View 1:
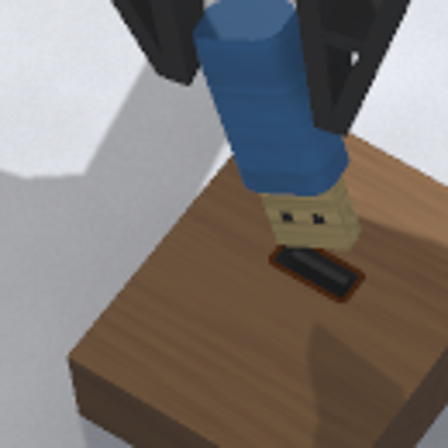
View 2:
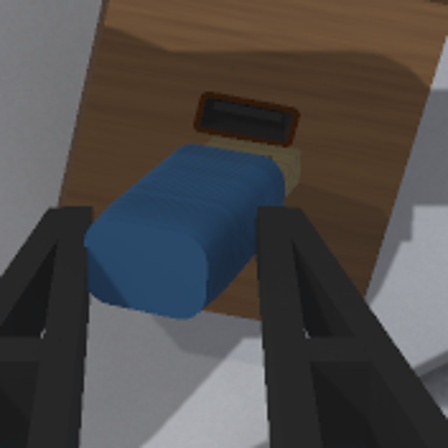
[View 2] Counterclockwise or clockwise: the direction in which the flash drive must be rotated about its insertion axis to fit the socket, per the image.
clockwise
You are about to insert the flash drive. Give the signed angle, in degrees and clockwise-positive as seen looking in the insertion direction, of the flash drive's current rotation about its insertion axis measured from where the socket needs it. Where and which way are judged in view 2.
-12°
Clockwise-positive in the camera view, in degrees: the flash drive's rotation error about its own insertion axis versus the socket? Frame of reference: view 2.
-12°
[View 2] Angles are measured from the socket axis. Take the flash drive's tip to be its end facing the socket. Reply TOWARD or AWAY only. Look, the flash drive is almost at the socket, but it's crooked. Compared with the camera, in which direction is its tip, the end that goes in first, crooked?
AWAY
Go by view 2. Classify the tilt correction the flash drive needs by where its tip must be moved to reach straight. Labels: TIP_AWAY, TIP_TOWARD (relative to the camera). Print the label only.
TIP_TOWARD
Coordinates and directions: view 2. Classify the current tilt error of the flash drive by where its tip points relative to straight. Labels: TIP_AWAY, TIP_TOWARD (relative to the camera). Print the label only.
TIP_AWAY
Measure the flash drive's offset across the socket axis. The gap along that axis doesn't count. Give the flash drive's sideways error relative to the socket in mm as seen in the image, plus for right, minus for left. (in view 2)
+0.9 mm
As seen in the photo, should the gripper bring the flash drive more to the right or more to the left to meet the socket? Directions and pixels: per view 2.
It should bring it more to the left.
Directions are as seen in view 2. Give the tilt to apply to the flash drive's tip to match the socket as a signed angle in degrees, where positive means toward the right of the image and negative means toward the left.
-19°
